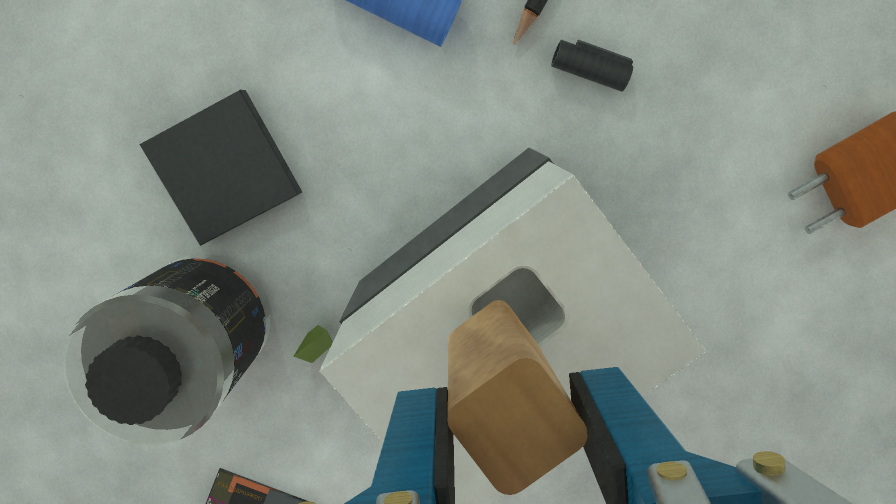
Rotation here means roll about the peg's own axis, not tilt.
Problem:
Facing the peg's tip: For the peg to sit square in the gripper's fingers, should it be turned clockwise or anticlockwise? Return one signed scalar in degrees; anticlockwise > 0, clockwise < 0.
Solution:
30
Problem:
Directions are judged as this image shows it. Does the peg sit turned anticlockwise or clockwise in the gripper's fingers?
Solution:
Anticlockwise
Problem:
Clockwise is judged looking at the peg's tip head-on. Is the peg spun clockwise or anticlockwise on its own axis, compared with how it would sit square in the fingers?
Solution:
Clockwise
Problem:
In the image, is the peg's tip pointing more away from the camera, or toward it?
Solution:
Away
